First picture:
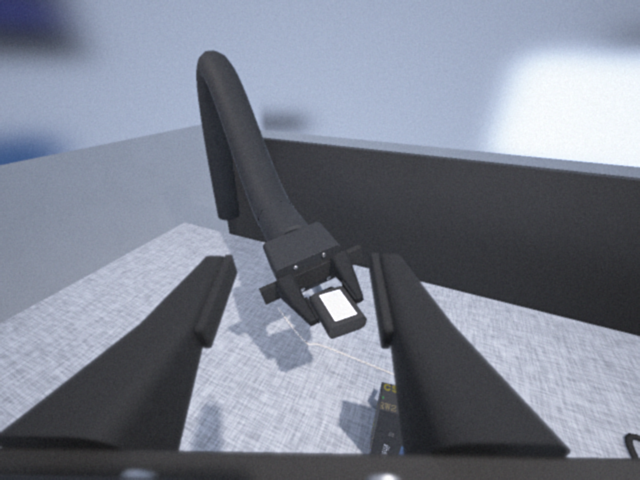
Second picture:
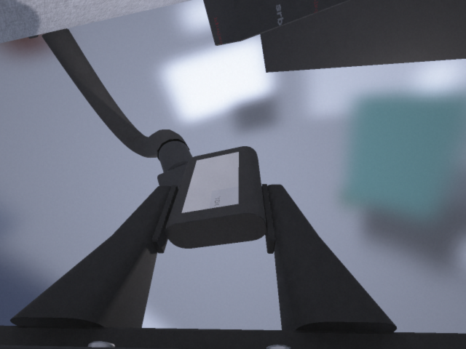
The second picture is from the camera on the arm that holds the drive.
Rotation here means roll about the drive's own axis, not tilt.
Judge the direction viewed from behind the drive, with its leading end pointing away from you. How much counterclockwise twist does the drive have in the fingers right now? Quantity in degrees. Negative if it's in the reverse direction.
13
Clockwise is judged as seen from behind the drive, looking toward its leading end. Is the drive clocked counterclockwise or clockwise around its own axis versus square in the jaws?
Counterclockwise
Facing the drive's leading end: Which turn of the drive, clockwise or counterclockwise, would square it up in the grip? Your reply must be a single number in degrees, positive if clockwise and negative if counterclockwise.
-13
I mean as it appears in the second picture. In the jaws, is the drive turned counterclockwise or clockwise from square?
Counterclockwise
